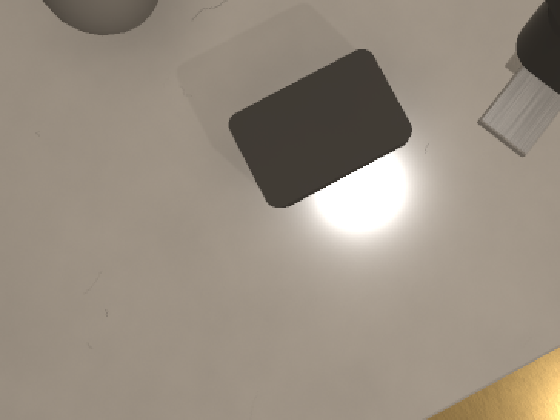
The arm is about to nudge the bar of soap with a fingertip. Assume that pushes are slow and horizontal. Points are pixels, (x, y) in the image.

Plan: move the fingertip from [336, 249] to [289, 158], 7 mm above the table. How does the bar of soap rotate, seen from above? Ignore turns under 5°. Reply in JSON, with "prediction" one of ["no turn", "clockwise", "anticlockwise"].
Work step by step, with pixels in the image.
In the image, it goes mostly up.
The center of mass is at [322, 130].
The push's line passes left of the center of mass.
Pushing up, left of the center of mass, turns it clockwise.
Answer: {"prediction": "clockwise"}
